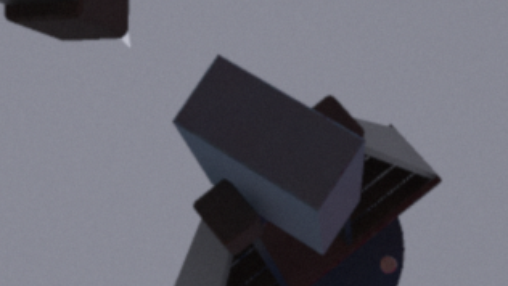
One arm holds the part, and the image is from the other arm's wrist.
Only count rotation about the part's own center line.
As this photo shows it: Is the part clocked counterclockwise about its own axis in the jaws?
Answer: Yes

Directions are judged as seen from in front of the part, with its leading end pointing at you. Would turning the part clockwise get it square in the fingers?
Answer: Yes

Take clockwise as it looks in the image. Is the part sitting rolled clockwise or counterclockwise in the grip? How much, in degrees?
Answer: Counterclockwise, 18°
